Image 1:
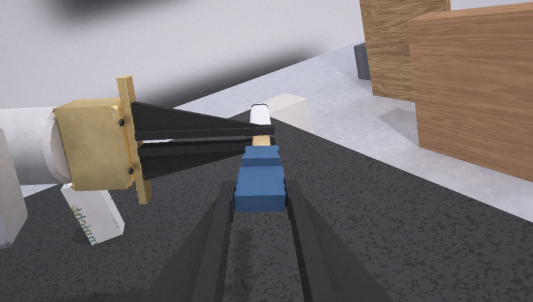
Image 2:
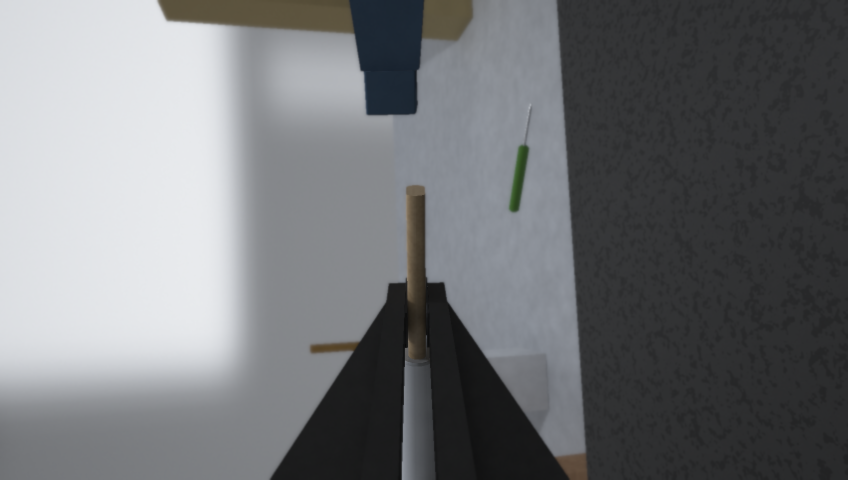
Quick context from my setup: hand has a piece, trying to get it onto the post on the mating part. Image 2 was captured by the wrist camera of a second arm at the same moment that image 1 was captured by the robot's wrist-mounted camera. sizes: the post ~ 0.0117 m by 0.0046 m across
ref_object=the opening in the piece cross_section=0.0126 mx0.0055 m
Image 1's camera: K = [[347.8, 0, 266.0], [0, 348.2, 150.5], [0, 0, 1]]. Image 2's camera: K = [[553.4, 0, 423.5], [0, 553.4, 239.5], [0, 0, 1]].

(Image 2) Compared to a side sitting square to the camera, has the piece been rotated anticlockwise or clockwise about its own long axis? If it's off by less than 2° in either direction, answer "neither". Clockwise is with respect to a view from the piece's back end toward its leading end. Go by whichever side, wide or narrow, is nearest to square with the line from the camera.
clockwise
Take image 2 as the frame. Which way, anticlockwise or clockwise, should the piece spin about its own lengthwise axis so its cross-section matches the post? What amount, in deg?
1° anticlockwise
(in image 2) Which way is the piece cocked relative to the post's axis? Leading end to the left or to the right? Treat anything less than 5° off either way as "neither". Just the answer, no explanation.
neither
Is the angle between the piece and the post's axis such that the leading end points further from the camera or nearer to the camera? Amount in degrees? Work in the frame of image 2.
2° further
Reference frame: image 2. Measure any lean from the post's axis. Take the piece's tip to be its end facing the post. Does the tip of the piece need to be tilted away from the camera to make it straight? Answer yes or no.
no
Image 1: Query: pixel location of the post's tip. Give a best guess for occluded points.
[261, 151]
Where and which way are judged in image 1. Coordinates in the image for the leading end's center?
[262, 154]
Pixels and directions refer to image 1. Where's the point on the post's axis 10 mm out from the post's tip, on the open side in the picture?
[262, 157]
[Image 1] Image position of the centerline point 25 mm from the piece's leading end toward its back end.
[261, 171]
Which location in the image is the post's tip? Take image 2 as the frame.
[415, 190]
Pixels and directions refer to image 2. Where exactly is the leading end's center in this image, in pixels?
[393, 110]
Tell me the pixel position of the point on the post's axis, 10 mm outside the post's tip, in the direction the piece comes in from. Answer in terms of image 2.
[415, 148]
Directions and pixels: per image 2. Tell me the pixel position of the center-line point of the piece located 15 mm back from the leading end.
[390, 41]
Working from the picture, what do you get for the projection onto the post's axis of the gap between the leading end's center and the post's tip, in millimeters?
18.8
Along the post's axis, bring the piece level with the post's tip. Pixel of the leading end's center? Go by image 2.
[395, 190]
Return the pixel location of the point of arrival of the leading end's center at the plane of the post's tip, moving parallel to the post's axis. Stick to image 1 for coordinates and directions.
[261, 144]
